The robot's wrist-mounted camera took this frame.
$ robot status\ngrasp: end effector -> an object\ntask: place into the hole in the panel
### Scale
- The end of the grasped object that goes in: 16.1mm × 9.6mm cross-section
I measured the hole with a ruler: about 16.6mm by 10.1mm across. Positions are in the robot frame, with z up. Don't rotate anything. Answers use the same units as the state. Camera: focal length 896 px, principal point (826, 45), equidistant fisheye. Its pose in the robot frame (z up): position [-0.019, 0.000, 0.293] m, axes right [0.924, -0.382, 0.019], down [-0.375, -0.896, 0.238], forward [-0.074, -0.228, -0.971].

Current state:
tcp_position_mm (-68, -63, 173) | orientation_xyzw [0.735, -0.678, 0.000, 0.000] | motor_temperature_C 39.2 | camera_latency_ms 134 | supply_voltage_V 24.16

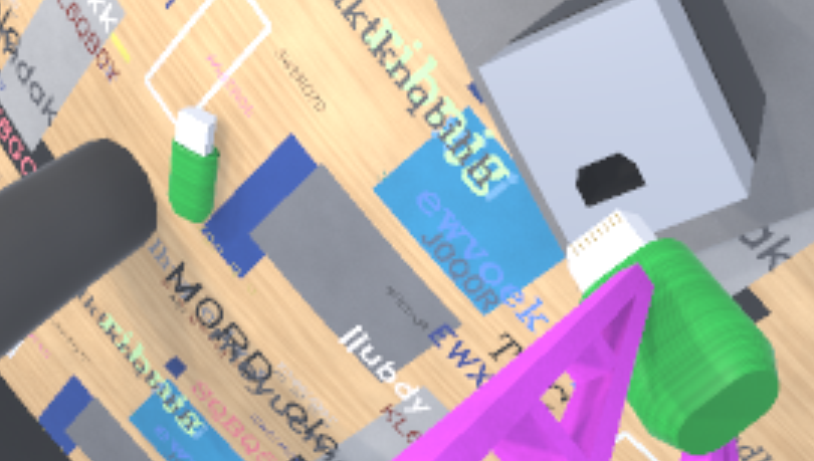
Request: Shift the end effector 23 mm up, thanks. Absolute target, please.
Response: (-68, -63, 196)
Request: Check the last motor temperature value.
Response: 39.2 C
